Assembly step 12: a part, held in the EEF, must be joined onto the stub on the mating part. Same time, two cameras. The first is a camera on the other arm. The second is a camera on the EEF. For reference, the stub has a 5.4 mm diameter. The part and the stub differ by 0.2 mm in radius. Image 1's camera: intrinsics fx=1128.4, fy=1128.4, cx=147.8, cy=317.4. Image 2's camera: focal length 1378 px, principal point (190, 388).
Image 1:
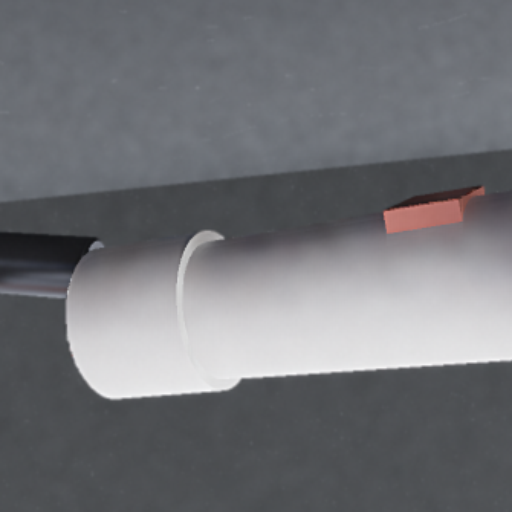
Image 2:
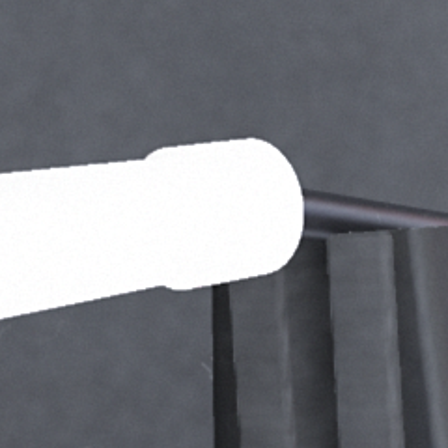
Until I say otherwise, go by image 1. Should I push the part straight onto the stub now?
No. Tilt the part's rear end 10° down in the image and 11° farther from the camera, pivoting on its leading end. Shift the part 4.5 mm up in the image and 0.6 mm farther from the camera. Then push it straight on.
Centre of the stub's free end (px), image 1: (96, 268)
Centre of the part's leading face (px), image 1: (107, 323)
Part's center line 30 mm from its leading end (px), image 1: (463, 280)
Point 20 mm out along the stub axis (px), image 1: (329, 284)
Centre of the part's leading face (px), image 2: (256, 206)
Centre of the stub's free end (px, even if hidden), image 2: (228, 203)
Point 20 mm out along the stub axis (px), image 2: (89, 183)
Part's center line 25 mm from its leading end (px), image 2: (41, 239)
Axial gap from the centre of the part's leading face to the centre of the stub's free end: 1.7 mm
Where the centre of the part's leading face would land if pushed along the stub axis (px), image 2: (266, 208)
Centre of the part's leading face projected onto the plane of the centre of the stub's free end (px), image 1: (89, 321)
